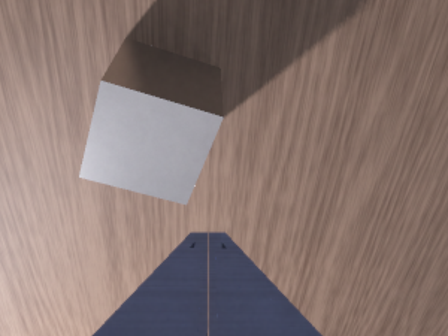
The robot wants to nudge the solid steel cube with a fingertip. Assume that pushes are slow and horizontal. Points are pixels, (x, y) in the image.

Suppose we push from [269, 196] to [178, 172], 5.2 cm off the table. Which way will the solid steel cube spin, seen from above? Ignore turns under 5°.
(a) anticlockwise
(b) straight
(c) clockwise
c

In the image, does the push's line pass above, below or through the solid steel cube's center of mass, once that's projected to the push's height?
Below it

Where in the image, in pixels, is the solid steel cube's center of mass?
[155, 118]

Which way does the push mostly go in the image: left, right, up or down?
left
